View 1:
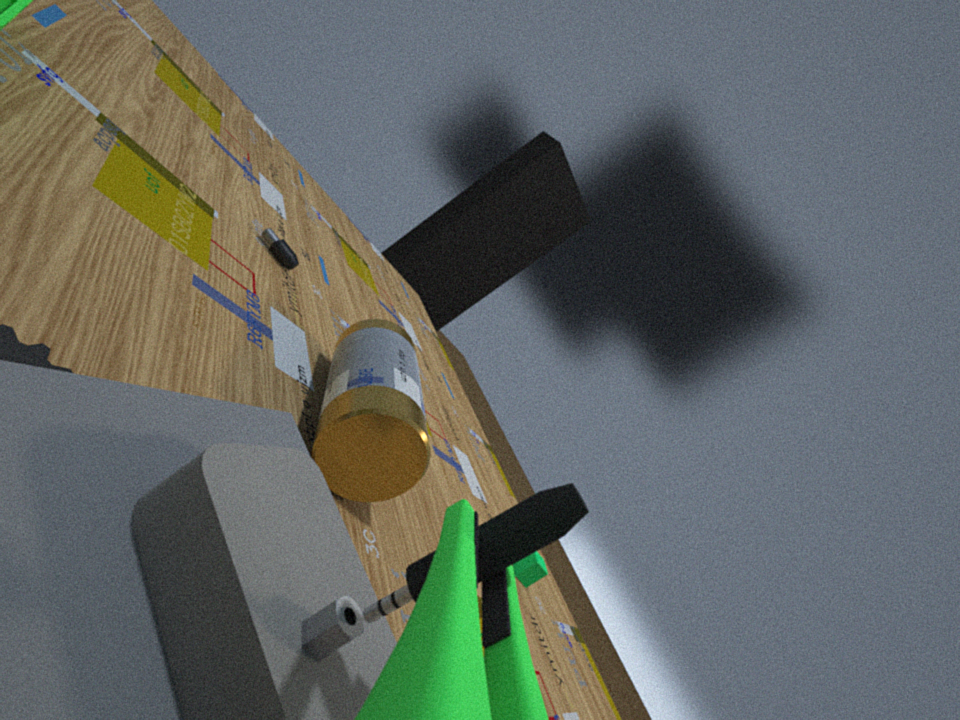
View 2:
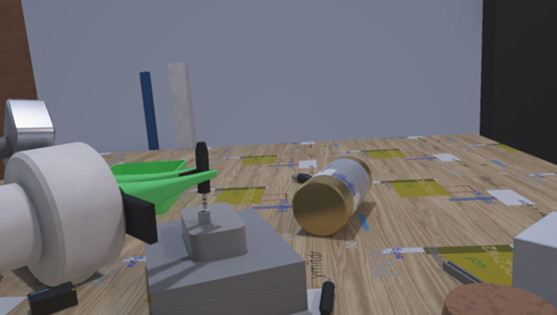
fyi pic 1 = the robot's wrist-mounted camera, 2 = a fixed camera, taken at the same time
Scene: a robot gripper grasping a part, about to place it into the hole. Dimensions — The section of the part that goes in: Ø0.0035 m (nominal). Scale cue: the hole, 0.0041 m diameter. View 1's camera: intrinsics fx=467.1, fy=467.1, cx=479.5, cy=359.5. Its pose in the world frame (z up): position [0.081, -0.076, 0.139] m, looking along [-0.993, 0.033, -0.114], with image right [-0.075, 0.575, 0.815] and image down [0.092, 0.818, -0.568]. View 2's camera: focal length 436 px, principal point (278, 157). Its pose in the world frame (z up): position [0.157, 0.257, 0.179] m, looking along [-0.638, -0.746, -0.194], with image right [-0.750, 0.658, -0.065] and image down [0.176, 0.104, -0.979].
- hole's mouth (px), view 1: (350, 616)
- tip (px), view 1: (366, 616)
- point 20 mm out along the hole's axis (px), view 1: (422, 569)
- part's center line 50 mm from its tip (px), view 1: (561, 507)
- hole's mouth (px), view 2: (203, 211)
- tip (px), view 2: (205, 208)
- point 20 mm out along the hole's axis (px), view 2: (201, 187)
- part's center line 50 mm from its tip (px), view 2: (201, 148)
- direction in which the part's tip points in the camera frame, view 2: [0.02, 0.97, 0.24]
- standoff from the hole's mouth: 3 mm
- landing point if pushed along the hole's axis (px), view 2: (205, 211)
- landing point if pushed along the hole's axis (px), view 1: (356, 622)

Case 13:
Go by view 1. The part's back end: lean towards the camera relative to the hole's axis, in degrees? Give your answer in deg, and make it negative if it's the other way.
-1

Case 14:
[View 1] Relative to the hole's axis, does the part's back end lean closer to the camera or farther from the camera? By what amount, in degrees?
farther, 1 degree

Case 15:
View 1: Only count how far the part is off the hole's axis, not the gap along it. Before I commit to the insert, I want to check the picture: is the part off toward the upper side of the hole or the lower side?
It's off toward the lower side in the picture.

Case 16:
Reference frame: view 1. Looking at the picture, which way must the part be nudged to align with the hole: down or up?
Up

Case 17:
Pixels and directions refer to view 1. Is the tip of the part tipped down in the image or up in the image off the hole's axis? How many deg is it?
up, 3 degrees

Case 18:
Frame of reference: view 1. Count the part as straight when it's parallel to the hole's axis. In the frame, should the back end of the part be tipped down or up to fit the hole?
up

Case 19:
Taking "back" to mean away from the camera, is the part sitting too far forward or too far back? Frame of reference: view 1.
too far back

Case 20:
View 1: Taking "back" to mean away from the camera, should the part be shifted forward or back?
forward
